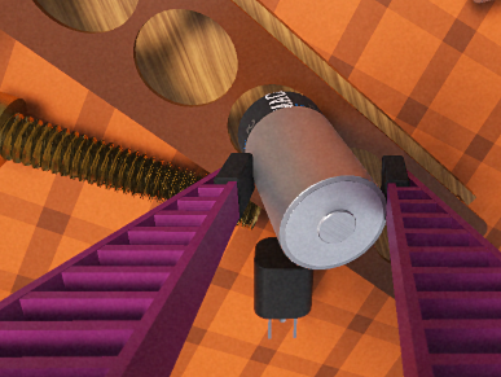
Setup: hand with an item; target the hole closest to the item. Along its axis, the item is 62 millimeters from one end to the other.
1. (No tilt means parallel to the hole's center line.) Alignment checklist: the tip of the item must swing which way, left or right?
right
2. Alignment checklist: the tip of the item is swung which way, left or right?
left
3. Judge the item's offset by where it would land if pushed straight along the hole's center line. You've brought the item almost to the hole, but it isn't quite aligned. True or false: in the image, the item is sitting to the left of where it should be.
False
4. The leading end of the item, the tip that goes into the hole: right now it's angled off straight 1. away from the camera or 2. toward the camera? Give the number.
2
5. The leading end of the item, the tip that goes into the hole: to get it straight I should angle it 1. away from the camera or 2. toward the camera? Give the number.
1
